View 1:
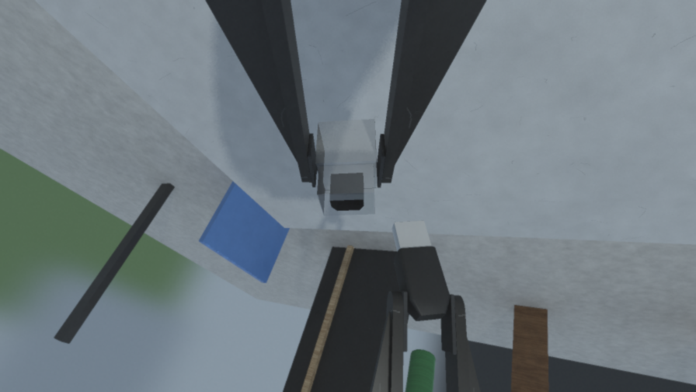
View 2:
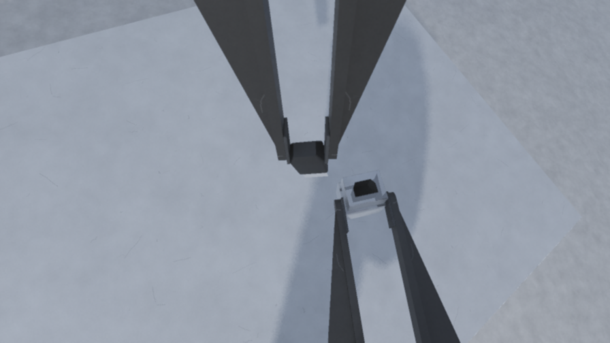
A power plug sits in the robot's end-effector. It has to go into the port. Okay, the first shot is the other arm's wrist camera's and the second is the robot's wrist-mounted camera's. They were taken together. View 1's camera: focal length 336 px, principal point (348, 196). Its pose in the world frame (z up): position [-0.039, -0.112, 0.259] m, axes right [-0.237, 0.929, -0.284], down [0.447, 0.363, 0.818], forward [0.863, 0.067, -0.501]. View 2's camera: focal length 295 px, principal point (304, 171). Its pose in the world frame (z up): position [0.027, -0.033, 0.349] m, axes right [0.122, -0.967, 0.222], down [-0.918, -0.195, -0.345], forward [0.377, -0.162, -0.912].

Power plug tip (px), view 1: (406, 226)
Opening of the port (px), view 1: (347, 205)
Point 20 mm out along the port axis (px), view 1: (346, 247)
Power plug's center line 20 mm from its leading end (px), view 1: (416, 265)
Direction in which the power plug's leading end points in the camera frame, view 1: [-0.12, -0.80, 0.58]
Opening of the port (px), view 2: (364, 187)
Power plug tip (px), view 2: (316, 169)
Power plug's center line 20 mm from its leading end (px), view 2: (311, 161)
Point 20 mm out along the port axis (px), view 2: (369, 177)
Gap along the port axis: 3 mm
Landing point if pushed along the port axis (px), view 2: (316, 171)
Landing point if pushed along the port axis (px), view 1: (406, 221)
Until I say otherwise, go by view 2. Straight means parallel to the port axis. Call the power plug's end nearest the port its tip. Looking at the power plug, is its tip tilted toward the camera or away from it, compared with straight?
away
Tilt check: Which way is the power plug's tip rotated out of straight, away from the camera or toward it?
The tip is rotated 7.0° away from the camera.
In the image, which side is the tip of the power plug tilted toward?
Right
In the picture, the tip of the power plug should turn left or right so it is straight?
left
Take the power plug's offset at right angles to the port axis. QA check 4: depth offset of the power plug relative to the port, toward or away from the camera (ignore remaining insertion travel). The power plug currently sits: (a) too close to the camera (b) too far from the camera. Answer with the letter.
b
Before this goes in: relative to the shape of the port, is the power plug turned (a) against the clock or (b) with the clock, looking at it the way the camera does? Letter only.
b
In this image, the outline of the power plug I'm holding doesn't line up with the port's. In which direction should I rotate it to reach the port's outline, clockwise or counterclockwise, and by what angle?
Counterclockwise, 11.3°.
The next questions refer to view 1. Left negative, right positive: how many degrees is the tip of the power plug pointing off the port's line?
-8.1°
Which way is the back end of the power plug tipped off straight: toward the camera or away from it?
The back end is tipped toward the camera.
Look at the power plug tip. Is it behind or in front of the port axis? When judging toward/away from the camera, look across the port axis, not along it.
Behind
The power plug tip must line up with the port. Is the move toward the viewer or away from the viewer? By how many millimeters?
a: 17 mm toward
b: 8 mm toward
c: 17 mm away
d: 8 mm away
a
